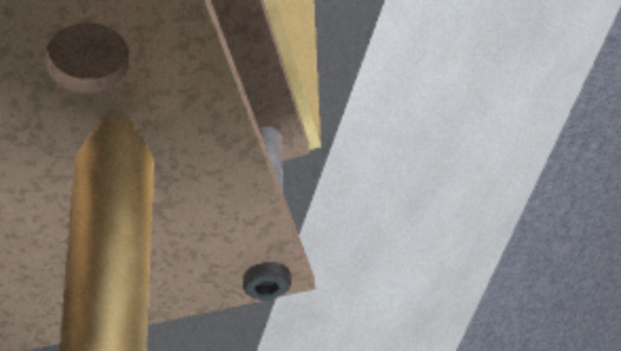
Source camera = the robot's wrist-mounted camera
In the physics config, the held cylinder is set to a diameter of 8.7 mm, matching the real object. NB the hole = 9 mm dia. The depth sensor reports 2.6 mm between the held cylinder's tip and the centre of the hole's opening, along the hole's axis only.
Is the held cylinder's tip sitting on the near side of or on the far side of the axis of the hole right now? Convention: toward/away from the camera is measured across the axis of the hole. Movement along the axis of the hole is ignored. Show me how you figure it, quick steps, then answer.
Tip at [115, 128], hole at [87, 59]
Gap along the axis ≈ 2.6 mm
Pushed straight in, it lands at [116, 110]
Its miss has a component of 50.0 px to the far side
Scale that way ≈ 7.34 px/mm
Offset = 50.0 / 7.34 = 6.8 mm
So: Far side
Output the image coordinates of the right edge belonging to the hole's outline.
[130, 61]
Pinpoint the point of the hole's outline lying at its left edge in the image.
[44, 57]
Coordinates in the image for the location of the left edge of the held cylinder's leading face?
[97, 127]
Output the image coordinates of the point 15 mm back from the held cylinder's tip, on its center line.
[109, 238]
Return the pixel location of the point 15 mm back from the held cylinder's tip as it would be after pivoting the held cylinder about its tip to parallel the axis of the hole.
[109, 238]
